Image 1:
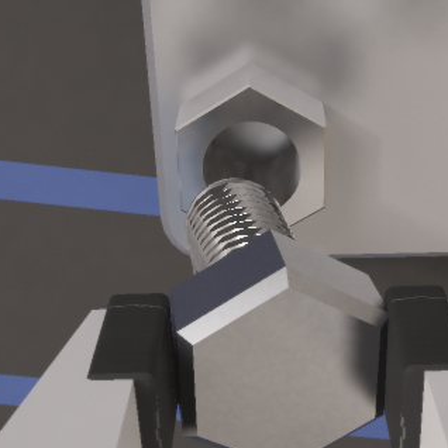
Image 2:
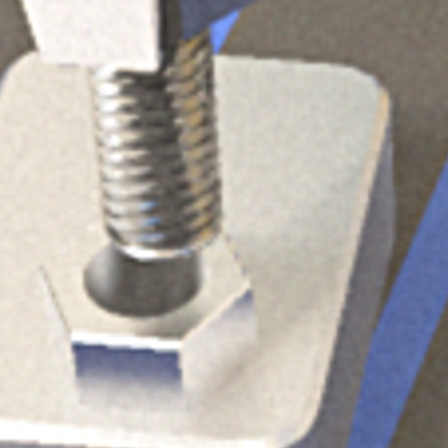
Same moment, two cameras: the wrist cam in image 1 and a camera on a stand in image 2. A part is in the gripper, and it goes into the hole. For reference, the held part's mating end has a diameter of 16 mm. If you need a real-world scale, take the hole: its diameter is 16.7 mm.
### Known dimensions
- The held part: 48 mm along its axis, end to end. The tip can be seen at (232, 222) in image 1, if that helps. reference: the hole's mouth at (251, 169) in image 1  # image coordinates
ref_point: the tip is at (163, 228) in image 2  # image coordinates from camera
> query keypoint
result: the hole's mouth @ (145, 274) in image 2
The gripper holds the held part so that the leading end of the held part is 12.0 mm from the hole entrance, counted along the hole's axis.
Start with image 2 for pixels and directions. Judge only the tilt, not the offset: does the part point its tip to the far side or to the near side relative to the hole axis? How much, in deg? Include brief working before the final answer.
If it were straight, the part would be seen about 47° from end-on
It's seen about 56° from end-on
Its rear end leans 56 - 47 = 9° to the far side, so its tip points to the near side
Answer: Near side, 9°

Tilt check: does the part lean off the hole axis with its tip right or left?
Left

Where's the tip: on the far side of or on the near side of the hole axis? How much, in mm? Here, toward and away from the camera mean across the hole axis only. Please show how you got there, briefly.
Image 2: tip at (163, 228), hole at (145, 274)
Image 1: tip at (232, 222), hole at (251, 169)
Let g be the gap along the axis, d the offset away from image 2's camera, and s the offset to the right in image 2
s ≈ 3.2 mm
In image 2 it looks 5.7 mm out along the axis: 0.72 g + 0.69 d = 5.7
In image 1 it looks -2.8 mm across the axis (right is positive): 0.93 d + 0.36 s = -2.8
Solving: g = 12.0 mm, d = -4.2 mm
Answer: Near side, 4.2 mm

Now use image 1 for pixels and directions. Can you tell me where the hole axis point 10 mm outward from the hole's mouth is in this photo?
(251, 192)

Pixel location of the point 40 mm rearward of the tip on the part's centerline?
(276, 348)

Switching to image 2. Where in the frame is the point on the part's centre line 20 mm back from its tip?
(153, 99)

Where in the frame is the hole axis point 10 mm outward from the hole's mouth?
(137, 221)

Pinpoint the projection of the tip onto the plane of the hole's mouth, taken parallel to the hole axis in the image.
(172, 293)

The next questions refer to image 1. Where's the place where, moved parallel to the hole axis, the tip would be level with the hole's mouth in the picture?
(234, 194)

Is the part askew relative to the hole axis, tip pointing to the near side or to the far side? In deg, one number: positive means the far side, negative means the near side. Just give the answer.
1

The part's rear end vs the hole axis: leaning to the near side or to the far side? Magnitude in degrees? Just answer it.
Near side, 1°

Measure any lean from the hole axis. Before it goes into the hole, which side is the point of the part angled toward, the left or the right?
It's angled toward the left.

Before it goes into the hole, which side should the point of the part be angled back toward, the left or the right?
It should be angled back toward the right.
